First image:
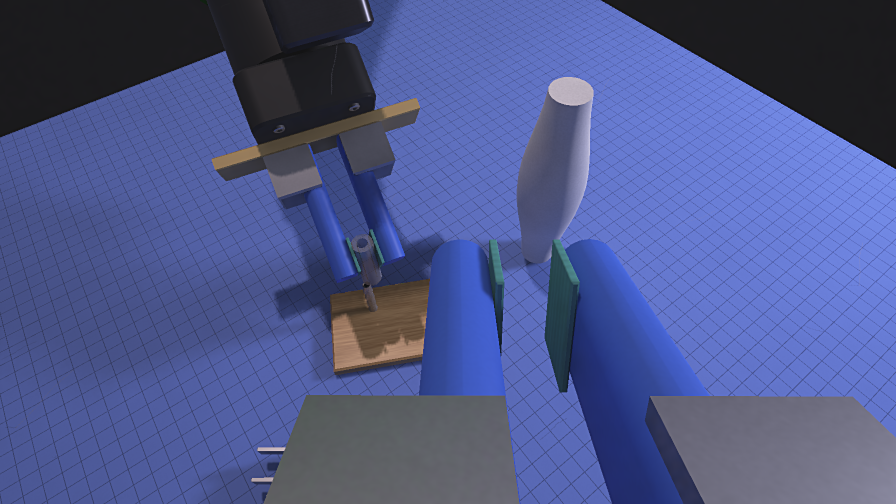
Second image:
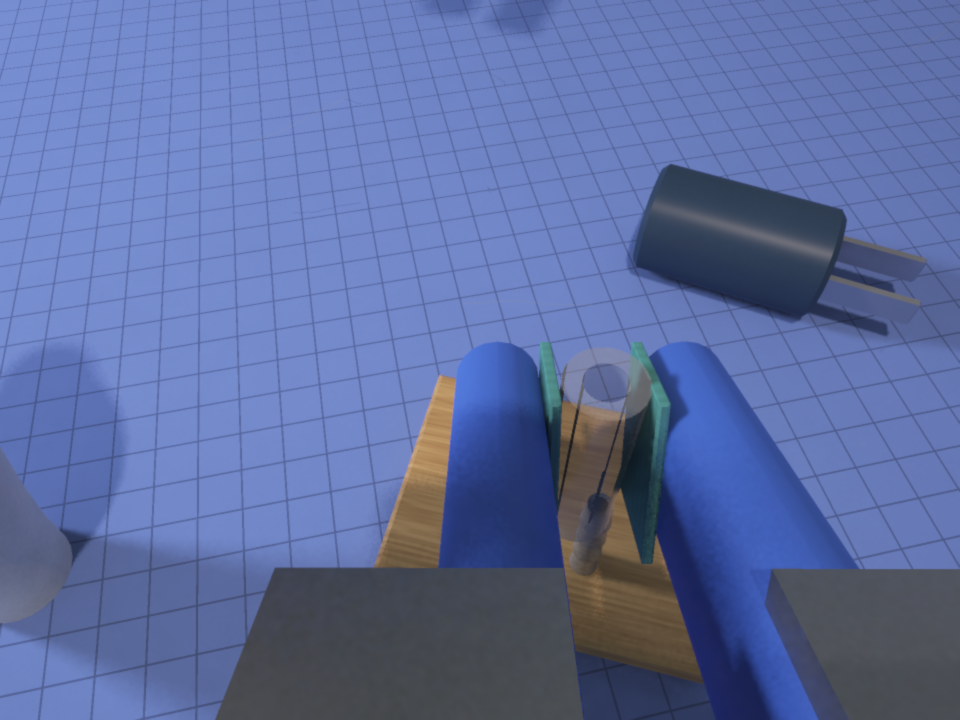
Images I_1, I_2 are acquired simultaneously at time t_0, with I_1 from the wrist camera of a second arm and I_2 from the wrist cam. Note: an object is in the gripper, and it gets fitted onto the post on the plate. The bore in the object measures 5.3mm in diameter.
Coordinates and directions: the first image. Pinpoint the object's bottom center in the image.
(372, 277)
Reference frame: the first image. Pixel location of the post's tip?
(366, 284)
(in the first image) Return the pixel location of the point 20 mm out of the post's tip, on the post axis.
(359, 262)
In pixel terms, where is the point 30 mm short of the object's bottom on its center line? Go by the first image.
(362, 245)
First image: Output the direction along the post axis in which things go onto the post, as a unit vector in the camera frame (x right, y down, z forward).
[0.02, 0.57, 0.82]
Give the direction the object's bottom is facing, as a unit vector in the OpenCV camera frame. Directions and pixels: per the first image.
[0.02, 0.53, 0.85]
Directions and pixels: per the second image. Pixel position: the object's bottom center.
(575, 510)
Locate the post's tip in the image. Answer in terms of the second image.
(600, 504)
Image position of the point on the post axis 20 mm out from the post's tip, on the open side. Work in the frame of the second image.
(619, 439)
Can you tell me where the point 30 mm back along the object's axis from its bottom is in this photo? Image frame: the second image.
(604, 391)
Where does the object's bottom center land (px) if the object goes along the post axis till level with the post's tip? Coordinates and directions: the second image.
(573, 516)
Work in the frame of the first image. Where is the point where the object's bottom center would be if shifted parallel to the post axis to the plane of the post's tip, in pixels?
(372, 279)
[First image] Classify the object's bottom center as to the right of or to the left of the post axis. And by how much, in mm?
right, 3.8 mm
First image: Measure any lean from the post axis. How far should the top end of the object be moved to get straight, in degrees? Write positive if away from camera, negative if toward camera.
+3°
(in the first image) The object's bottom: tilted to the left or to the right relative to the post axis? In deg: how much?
right, 1°
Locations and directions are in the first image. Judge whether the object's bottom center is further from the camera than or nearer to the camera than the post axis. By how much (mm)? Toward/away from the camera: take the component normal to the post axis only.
further, 2.2 mm
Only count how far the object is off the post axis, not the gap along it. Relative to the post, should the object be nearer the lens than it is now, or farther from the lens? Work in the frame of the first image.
Nearer
